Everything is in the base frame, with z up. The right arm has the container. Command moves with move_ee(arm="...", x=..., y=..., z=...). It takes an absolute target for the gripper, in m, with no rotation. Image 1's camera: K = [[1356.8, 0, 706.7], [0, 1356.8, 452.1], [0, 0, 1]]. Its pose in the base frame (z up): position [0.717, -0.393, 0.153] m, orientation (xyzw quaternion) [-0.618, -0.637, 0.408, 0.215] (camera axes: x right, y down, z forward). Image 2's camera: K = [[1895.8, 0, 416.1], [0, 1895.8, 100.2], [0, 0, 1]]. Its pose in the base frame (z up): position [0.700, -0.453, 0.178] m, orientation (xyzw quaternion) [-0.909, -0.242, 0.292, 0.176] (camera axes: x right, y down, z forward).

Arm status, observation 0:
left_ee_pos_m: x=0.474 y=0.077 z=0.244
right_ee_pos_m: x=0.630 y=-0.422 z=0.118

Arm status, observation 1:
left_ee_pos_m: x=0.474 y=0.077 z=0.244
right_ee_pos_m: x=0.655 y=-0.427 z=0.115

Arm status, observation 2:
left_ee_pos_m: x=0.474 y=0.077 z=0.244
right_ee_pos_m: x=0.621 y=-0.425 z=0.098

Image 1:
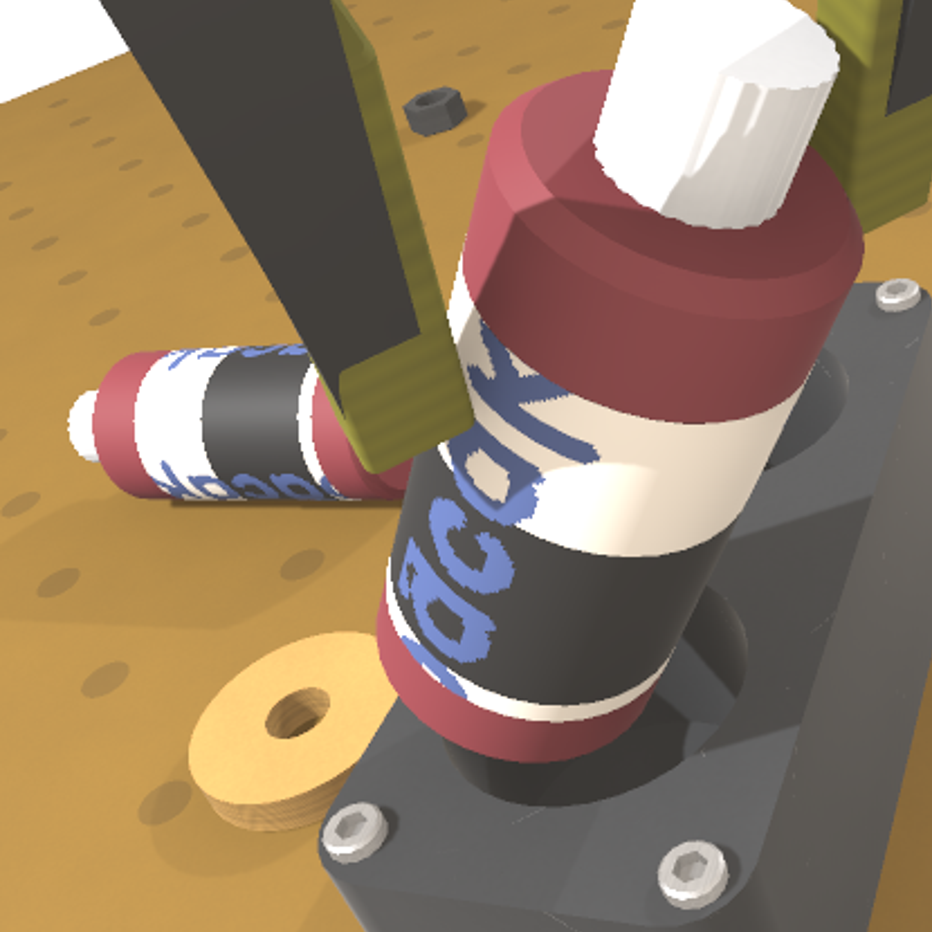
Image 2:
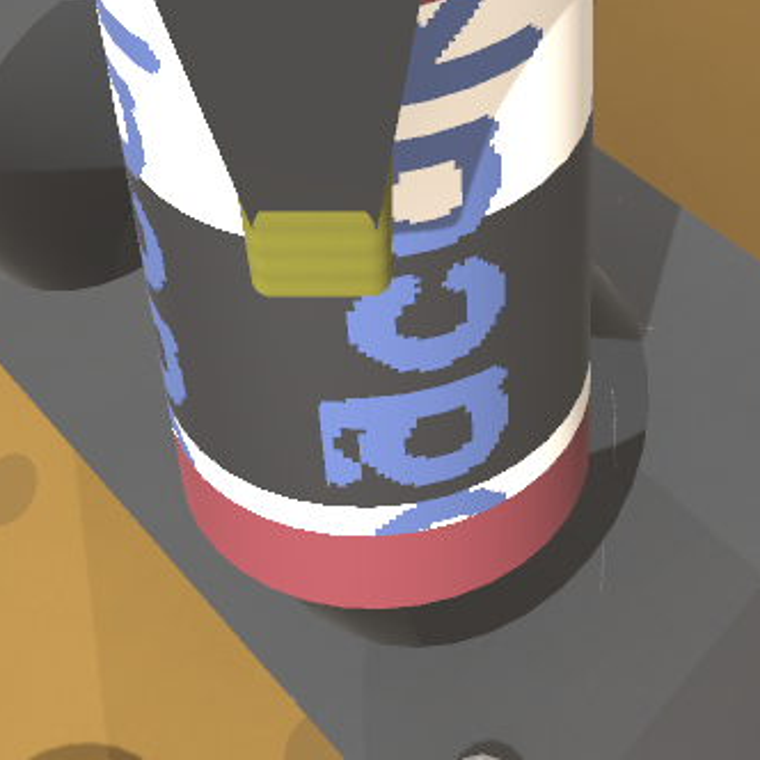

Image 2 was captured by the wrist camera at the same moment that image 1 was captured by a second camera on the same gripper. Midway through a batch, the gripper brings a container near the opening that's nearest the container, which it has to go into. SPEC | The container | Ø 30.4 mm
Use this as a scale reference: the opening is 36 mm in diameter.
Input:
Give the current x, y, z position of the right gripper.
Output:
x=0.621 y=-0.425 z=0.098
